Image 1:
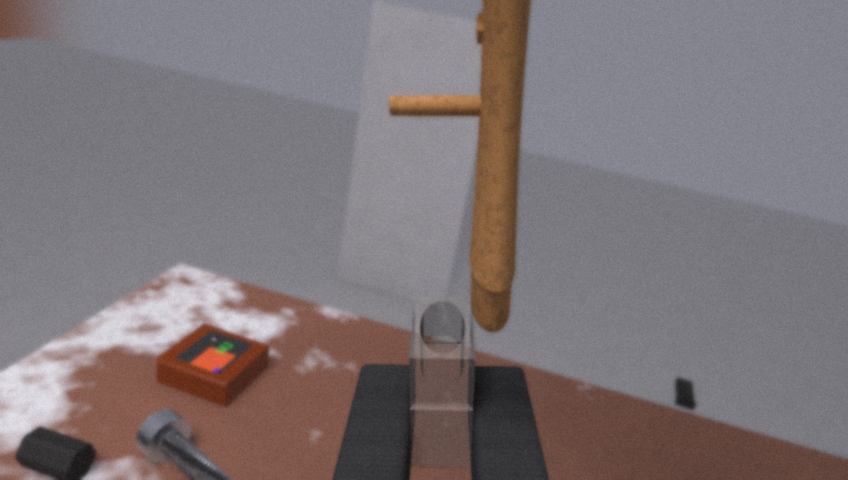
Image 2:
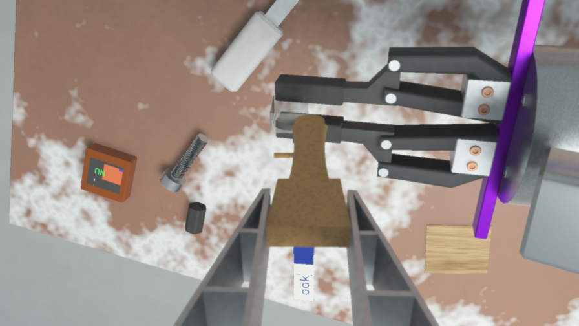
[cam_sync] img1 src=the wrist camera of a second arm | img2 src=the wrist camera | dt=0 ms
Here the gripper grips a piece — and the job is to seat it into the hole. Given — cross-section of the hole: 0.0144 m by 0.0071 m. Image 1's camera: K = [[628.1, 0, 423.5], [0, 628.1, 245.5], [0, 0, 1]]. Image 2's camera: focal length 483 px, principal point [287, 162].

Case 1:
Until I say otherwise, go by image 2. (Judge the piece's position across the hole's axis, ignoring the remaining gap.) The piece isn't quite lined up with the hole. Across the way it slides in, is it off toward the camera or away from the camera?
toward
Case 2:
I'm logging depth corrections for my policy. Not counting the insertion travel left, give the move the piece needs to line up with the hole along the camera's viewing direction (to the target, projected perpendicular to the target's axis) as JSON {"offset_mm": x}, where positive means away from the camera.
{"offset_mm": 7}
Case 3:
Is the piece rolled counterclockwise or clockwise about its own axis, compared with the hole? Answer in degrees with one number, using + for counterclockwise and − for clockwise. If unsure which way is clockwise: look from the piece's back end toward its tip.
1
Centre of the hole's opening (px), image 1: [442, 325]
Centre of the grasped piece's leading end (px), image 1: [489, 306]
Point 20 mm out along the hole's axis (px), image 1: [443, 210]
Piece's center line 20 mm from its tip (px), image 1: [497, 170]
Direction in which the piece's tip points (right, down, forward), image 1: [0.00, 0.88, 0.48]
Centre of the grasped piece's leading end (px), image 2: [309, 119]
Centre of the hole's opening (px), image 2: [288, 123]
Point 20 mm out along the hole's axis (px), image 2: [286, 143]
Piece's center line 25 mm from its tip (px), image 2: [309, 147]
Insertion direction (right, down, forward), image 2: [0.06, -0.50, 0.87]
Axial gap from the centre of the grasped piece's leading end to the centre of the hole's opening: 10 mm
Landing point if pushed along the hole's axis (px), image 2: [310, 110]
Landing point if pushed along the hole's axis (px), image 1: [486, 364]
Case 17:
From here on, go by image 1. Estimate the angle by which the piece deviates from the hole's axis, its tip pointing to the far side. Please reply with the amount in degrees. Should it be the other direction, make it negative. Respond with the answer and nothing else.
1
